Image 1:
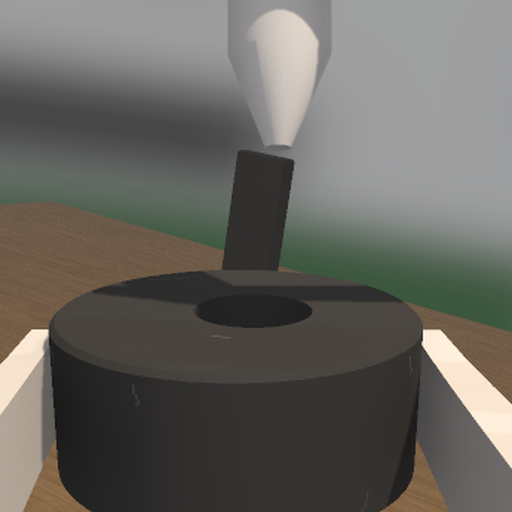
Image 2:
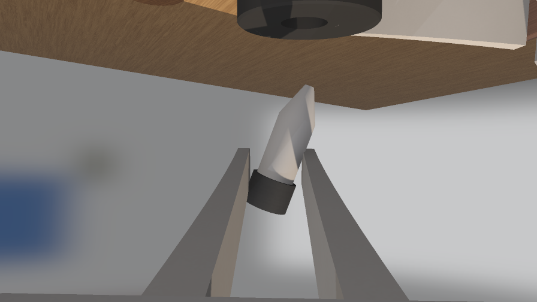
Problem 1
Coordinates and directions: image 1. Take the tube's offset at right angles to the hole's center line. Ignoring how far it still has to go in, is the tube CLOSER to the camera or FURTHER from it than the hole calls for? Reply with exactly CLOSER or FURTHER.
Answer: CLOSER
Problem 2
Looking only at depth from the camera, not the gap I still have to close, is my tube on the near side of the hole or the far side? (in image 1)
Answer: It's on the near side.
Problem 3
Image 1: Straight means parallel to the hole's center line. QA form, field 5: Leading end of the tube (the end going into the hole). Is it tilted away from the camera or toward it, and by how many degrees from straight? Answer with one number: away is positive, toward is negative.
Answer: -20°
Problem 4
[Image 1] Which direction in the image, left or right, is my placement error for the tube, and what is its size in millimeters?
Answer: Right, 4 mm
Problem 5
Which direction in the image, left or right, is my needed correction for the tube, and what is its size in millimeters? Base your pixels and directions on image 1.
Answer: Left, 4 mm
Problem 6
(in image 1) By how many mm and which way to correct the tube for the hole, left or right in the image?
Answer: 4 mm left
